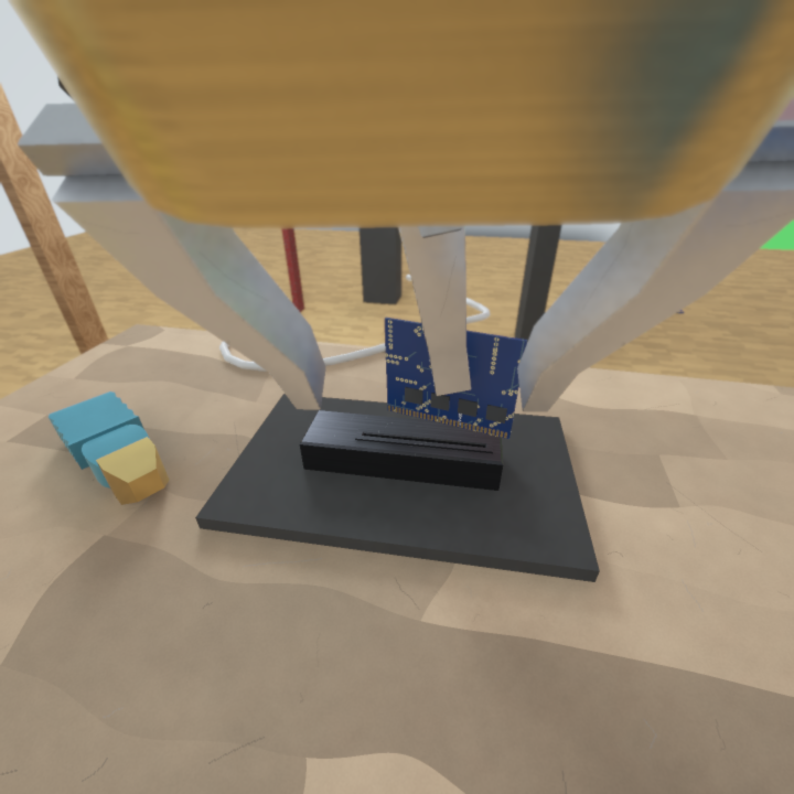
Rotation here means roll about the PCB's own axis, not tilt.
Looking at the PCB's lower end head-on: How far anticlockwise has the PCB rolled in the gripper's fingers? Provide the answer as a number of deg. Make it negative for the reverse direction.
24
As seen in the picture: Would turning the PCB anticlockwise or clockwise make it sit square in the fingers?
anticlockwise
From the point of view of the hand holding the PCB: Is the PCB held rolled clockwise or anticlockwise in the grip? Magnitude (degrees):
clockwise, 24°
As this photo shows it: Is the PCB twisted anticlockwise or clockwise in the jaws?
clockwise
